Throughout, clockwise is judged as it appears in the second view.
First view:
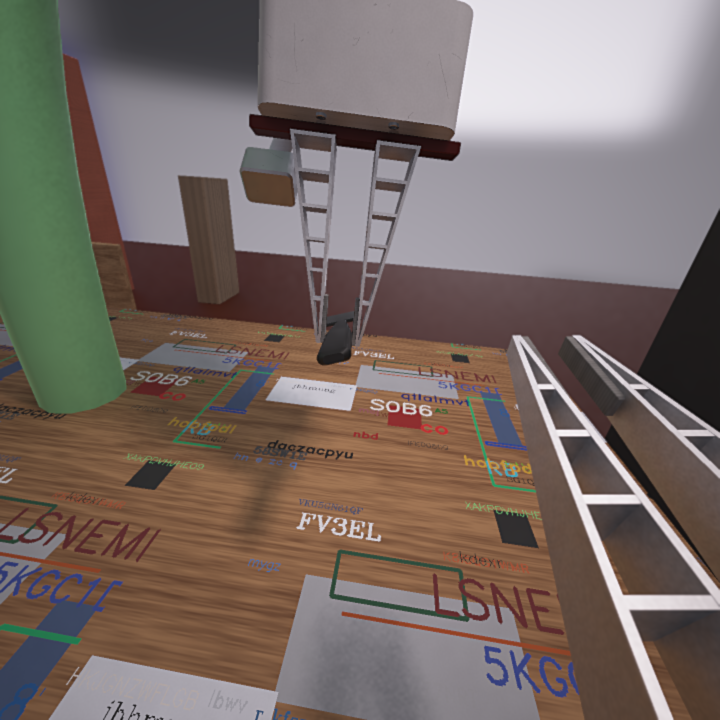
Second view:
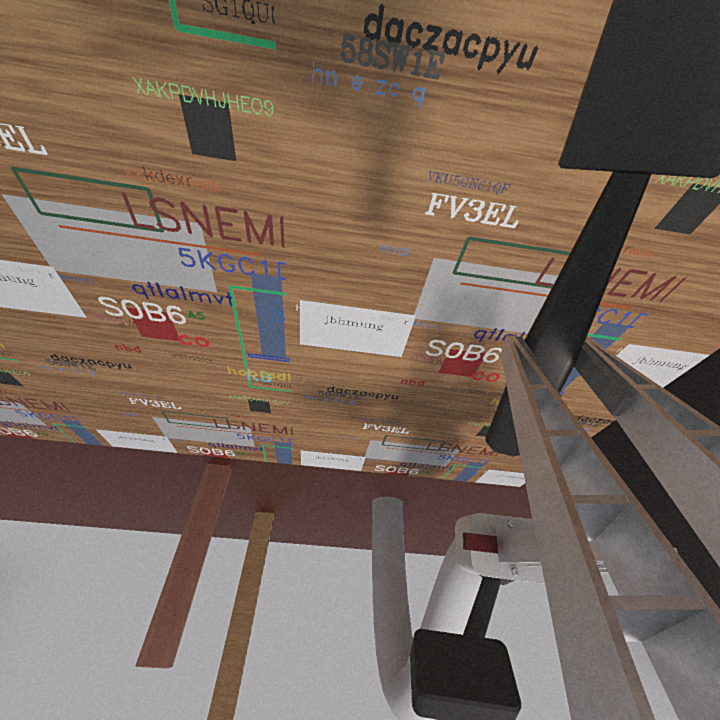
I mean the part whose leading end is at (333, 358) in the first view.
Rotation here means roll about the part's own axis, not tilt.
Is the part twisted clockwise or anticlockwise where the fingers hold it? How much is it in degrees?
18° clockwise
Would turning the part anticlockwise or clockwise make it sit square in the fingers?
anticlockwise
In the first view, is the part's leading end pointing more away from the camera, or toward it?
toward
